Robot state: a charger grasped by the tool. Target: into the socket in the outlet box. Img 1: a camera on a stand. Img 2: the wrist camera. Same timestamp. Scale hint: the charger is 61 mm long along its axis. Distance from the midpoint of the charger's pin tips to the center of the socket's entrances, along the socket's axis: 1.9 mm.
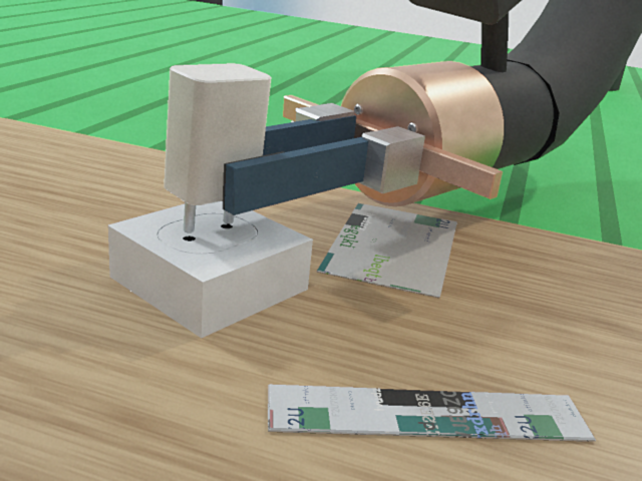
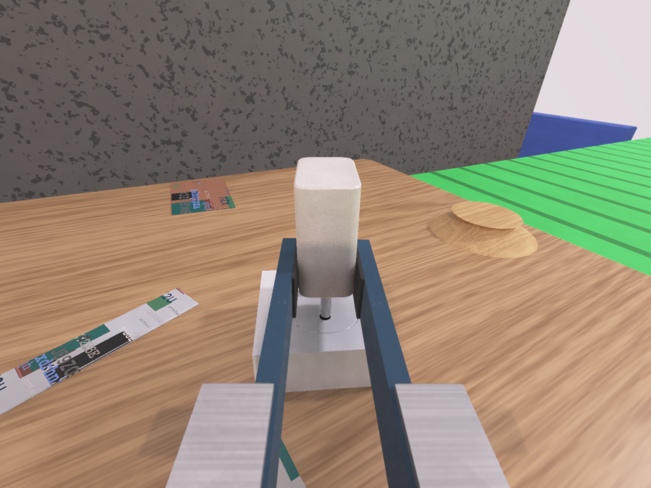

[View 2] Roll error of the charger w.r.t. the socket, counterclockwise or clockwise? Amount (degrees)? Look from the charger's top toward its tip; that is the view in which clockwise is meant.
Clockwise, 4.6°
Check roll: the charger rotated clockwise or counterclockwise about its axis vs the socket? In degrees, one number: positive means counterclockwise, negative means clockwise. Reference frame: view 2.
-4.6
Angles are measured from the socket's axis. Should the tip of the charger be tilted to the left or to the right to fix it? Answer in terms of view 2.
The tip should be tilted to the left.
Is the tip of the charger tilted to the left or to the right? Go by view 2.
The tip is tilted to the right.
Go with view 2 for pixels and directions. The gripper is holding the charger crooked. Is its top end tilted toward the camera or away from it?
toward
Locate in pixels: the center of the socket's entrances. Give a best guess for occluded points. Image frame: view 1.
(208, 232)
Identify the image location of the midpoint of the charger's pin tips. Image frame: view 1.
(208, 226)
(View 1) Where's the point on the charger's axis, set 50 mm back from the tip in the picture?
(219, 103)
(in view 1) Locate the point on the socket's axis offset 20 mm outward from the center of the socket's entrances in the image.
(209, 185)
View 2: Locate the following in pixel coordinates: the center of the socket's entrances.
(323, 302)
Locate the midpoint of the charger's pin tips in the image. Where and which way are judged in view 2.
(325, 300)
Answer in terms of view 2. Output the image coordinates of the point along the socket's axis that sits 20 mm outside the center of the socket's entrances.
(324, 266)
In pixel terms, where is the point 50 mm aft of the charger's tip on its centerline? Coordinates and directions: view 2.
(326, 200)
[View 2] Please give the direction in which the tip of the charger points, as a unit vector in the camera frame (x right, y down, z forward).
[-0.01, 0.85, 0.53]
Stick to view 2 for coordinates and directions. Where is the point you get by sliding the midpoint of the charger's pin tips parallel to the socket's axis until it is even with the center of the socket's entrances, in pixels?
(325, 303)
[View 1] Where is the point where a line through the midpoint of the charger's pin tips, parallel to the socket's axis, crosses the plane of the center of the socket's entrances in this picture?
(208, 230)
